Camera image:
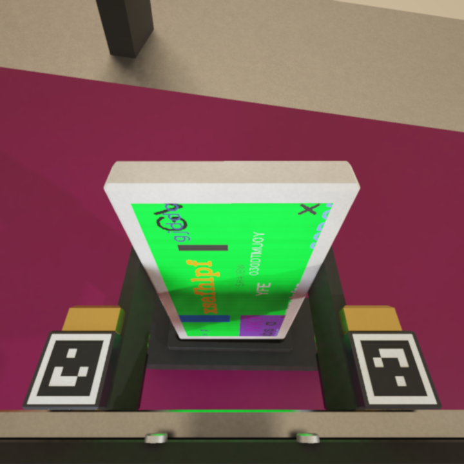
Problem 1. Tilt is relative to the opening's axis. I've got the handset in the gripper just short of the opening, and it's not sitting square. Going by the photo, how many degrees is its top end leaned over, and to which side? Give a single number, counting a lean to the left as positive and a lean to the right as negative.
5°
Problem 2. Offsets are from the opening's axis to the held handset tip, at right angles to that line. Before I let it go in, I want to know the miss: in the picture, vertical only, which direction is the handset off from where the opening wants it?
Down
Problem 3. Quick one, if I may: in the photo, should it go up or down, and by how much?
Up, 2.9 mm
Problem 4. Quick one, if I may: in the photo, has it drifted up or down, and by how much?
Down, 2.9 mm
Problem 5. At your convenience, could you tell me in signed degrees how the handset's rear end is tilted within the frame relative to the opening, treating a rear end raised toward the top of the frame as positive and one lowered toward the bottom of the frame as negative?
+5°
